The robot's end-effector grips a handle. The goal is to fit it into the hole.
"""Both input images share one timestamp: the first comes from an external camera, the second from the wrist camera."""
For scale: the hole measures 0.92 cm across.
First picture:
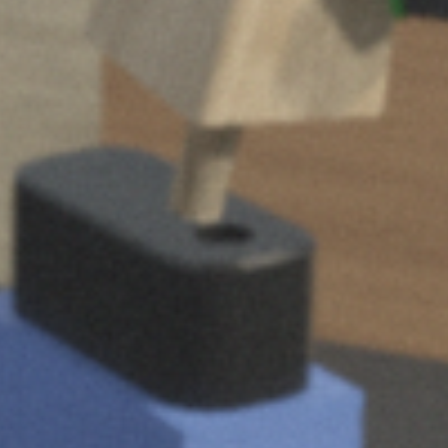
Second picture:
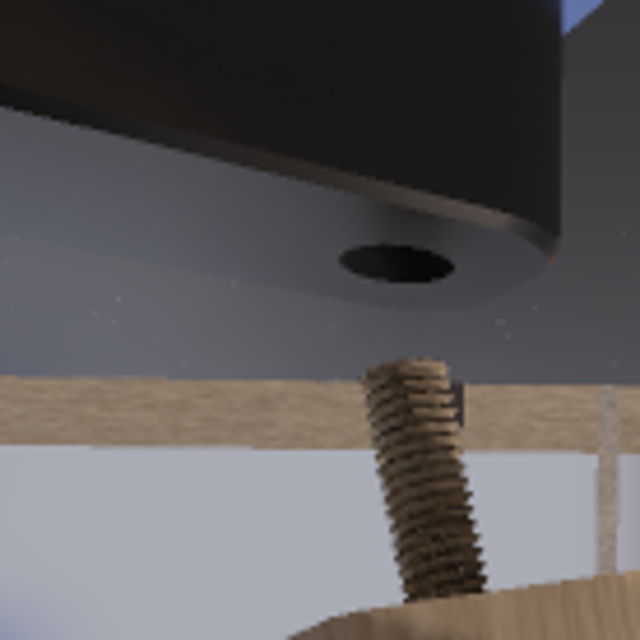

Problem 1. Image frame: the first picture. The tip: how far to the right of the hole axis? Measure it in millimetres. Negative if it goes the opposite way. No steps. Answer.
-4.4
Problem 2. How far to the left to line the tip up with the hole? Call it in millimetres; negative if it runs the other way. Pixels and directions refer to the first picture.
-4.4
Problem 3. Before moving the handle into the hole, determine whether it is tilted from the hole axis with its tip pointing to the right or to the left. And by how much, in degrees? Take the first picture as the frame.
12 degrees left
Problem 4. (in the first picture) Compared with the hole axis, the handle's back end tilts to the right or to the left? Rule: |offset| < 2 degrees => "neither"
Right
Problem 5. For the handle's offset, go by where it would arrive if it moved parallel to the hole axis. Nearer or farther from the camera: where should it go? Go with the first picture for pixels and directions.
farther
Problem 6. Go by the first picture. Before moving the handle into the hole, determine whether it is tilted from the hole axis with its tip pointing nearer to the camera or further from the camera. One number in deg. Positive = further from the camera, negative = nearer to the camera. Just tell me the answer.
4
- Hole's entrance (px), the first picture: (223, 234)
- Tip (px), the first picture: (193, 210)
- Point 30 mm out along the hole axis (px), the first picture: (229, 40)
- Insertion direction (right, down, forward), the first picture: [0.06, 0.92, 0.38]
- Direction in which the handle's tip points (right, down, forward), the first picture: [-0.12, 0.87, 0.48]
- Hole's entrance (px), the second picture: (397, 264)
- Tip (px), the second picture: (402, 372)
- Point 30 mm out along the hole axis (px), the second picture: (387, 633)
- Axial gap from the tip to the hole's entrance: 6.5 mm
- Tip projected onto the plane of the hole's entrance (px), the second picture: (404, 300)
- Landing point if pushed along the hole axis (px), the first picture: (192, 252)
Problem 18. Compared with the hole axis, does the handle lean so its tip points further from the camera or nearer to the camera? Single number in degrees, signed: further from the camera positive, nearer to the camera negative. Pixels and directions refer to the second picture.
3
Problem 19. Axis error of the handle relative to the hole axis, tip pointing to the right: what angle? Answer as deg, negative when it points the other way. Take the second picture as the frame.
-12
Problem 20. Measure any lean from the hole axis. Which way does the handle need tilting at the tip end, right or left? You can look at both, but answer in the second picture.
Right
